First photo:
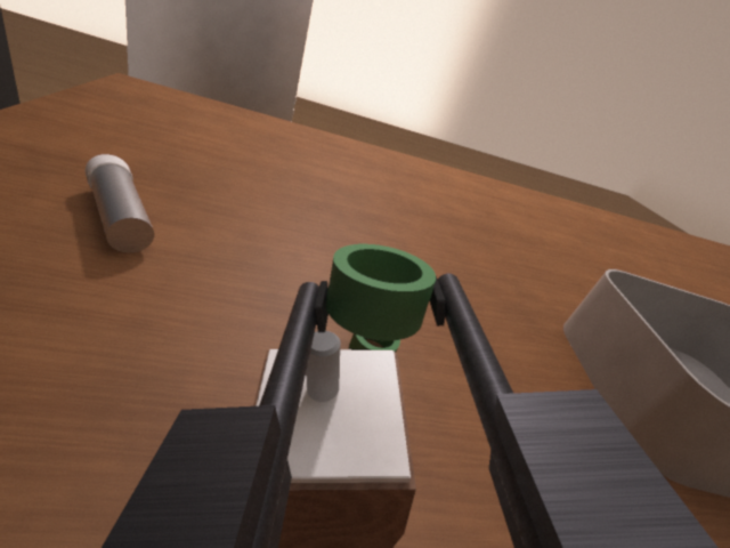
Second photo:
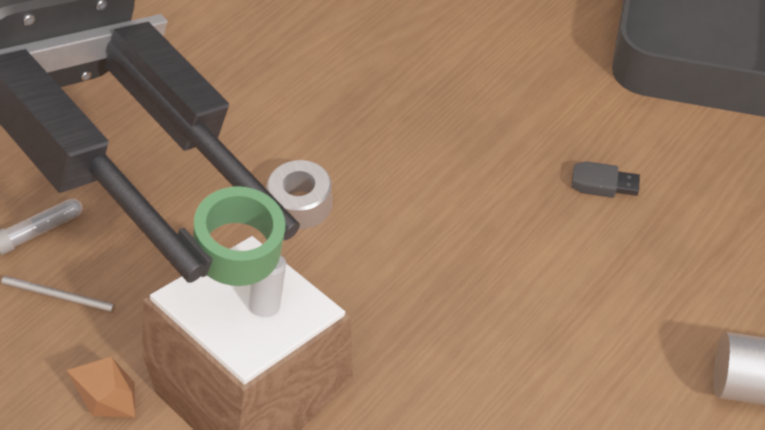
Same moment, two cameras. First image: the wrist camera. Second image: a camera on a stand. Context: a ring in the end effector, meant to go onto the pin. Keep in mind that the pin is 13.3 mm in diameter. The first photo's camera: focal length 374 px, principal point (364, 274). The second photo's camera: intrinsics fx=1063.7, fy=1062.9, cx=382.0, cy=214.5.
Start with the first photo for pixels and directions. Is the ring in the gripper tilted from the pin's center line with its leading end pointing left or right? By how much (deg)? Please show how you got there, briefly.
Leading end at (374, 311)
10 mm back along its center line: (380, 285)
If it were straight, that would be at (376, 287)
The difference has a component of 4.0 px right
At about 3.03 px/mm, that's 4.0 / 3.03 = 1.3 mm
Its back end leans asin(1.3 / 10) = 7° that way, so its leading end points left
So: left, 7 deg

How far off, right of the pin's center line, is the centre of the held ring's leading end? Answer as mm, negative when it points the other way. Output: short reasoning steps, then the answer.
Leading end at (374, 311), pin at (322, 340)
Gap along the axis ≈ 16.0 mm
Pushed straight on, it lands at (371, 344)
Its miss has a component of 48.8 px right
Scale that way ≈ 2.73 px/mm
Offset = 48.8 / 2.73 = 17.9 mm
So: +17.9

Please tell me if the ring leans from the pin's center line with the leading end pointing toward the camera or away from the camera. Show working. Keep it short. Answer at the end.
Leading end at (374, 311)
10 mm back along its center line: (380, 285)
If it were straight, that would be at (376, 287)
The difference has a component of 2.6 px away from the camera
At about 1.82 px/mm, that's 2.6 / 1.82 = 1.4 mm
Its back end leans asin(1.4 / 10) = 8° that way, so its leading end points toward the camera
So: toward
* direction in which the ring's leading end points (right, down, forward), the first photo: [-0.18, 0.88, 0.43]
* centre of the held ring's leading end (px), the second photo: (236, 249)
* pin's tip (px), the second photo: (270, 260)
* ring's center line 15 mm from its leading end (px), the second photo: (239, 226)
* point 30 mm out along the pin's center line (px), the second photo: (277, 205)
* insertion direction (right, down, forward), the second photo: [-0.16, 0.73, 0.66]
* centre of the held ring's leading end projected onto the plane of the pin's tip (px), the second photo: (233, 278)
